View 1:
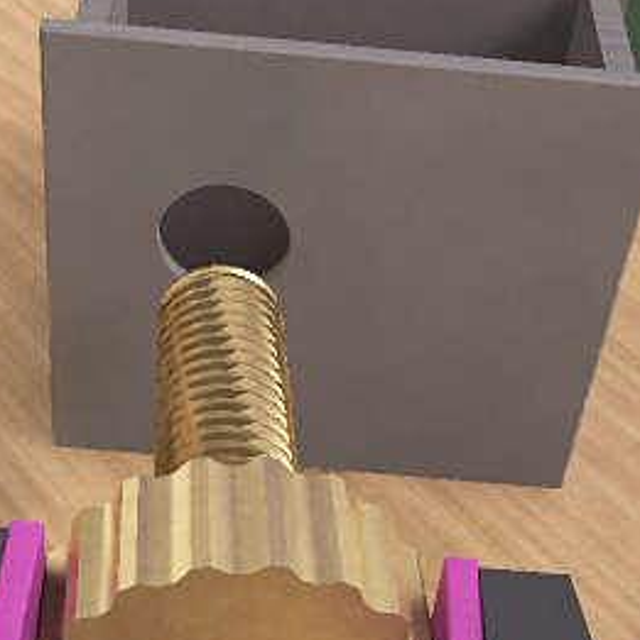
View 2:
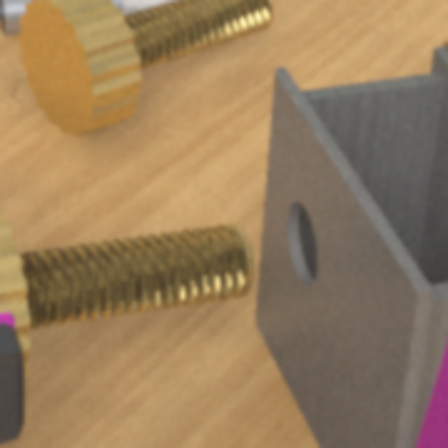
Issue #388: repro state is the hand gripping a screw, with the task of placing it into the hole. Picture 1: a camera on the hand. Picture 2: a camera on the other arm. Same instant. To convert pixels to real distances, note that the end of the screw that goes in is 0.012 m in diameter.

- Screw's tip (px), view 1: [219, 315]
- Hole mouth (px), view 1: [224, 241]
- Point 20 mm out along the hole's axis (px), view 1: [209, 371]
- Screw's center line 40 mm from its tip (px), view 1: [232, 615]
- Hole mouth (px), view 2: [302, 243]
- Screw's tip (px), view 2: [239, 260]
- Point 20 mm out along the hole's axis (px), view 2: [180, 262]
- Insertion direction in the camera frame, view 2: [0.96, -0.14, 0.24]
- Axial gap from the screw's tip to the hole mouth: 10 mm
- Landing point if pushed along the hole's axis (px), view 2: [302, 250]
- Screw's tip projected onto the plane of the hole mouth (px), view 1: [226, 249]
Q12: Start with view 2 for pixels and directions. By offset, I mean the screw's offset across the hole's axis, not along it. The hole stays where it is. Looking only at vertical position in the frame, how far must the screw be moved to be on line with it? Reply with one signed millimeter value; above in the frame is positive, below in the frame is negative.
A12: +1 mm
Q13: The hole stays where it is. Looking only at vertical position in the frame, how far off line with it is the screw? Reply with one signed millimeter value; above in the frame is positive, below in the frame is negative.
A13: -1 mm
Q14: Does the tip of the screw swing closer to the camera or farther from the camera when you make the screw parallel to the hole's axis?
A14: Closer
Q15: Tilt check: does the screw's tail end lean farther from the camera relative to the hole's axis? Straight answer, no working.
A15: No
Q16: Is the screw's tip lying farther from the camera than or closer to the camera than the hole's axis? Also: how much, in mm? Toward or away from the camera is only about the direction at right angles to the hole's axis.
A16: 0 mm
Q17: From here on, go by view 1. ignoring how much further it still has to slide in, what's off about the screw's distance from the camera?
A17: it's too far
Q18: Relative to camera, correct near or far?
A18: Near
